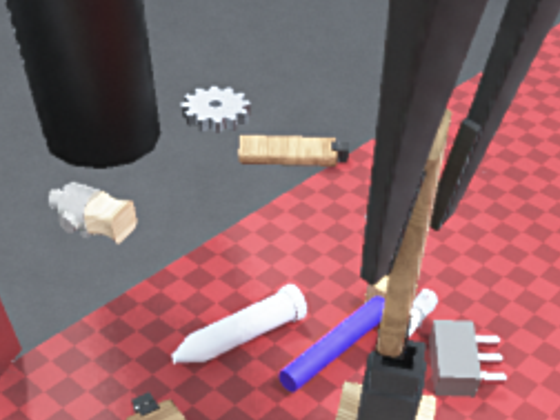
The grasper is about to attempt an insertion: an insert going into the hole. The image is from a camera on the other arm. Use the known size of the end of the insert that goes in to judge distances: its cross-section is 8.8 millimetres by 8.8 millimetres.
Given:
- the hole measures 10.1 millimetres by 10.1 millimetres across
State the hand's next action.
Turn the insert 4° counterclockwise, as seen from its tail end. Move the insert 2.8 mm right and 1.0 mm to the near side. Then slide it straight in.
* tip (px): [391, 347]
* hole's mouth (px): [399, 355]
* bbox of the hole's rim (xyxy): [380, 341, 417, 370]
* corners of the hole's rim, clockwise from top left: [385, 341], [417, 347], [413, 370], [380, 364]
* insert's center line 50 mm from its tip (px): [417, 200]
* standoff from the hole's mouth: 1.8 mm
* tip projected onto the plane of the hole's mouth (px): [390, 351]
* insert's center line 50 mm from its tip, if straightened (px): [421, 201]
